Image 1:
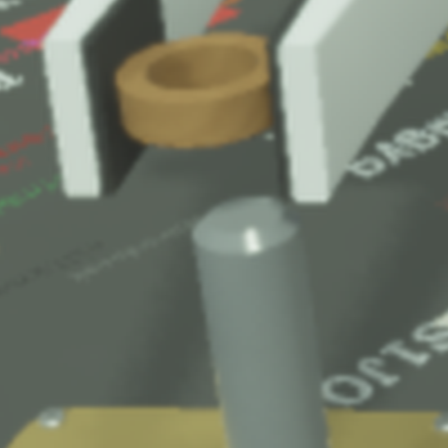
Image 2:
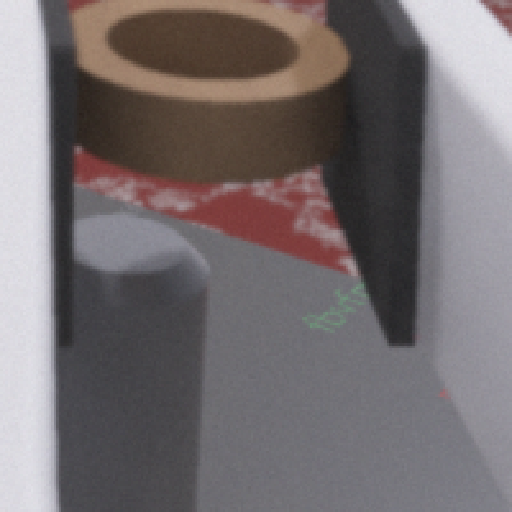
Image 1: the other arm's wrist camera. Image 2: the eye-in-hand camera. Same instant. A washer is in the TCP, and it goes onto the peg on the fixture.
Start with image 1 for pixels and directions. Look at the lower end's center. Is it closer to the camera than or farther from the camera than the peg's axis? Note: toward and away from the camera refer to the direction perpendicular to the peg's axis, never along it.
Farther

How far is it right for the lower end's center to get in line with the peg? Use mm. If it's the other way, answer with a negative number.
3

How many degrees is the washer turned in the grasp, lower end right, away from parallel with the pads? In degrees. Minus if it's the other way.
1.7
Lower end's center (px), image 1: (209, 112)
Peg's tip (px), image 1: (245, 214)
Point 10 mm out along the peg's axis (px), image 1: (235, 148)
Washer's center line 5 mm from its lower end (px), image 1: (204, 78)
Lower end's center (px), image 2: (197, 124)
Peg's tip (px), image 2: (122, 243)
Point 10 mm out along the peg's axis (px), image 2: (128, 127)
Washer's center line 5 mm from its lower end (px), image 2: (201, 63)
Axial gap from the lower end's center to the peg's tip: 13 mm
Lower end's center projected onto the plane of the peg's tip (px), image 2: (189, 276)
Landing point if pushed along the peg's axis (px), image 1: (221, 195)

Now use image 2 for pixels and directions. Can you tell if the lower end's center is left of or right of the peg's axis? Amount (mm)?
5 mm right

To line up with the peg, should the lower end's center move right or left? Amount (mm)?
5 mm left
